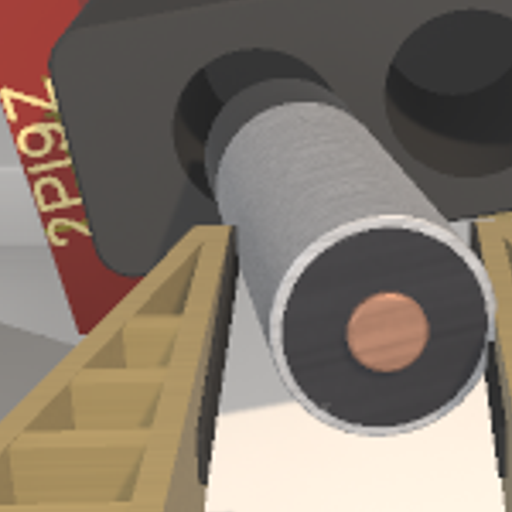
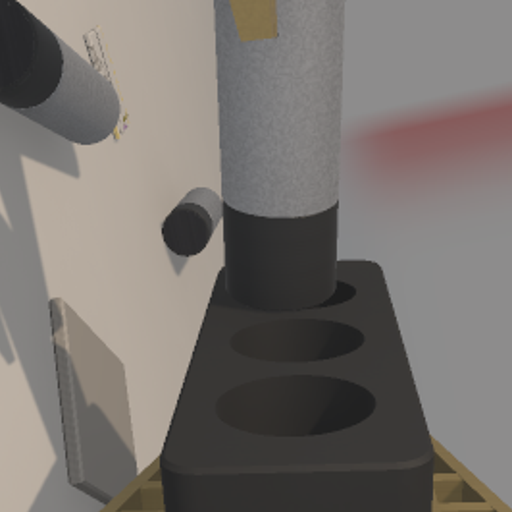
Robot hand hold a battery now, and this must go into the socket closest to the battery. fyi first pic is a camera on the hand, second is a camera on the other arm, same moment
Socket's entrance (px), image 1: (258, 133)
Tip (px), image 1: (284, 156)
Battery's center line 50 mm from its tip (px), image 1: (355, 276)
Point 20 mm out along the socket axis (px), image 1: (247, 184)
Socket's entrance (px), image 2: (298, 292)
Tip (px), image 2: (280, 287)
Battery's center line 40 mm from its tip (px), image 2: (279, 27)
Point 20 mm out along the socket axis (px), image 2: (294, 170)
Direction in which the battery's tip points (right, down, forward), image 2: [-0.02, 0.81, 0.59]
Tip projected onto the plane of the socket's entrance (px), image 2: (281, 297)
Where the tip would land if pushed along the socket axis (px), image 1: (285, 152)
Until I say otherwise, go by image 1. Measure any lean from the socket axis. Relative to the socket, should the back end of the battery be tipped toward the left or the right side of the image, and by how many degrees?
Toward the left side, 9 degrees
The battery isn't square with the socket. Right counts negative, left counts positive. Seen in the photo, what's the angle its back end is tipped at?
-9°
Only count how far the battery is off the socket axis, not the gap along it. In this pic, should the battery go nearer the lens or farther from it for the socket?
Nearer
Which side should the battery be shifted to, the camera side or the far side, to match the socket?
The camera side, 1.7 mm.
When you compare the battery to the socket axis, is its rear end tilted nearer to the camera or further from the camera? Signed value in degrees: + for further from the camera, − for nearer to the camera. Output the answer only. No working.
-6
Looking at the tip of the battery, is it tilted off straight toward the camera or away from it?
Away
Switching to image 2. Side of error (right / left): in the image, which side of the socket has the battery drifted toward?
Left
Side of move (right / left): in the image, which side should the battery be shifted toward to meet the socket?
Right
